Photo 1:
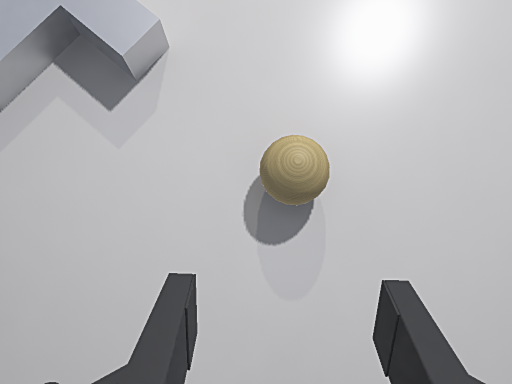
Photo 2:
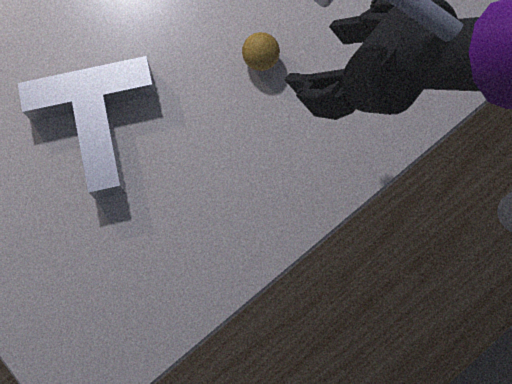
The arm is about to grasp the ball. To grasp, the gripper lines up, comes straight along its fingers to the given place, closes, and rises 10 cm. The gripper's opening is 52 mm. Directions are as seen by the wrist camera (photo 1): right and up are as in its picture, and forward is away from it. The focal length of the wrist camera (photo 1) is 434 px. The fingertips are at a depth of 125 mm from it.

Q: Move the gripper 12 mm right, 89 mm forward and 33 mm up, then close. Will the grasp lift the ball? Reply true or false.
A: false

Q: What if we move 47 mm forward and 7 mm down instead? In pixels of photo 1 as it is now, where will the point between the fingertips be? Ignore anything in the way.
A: (278, 293)

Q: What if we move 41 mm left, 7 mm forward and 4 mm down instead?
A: (152, 312)
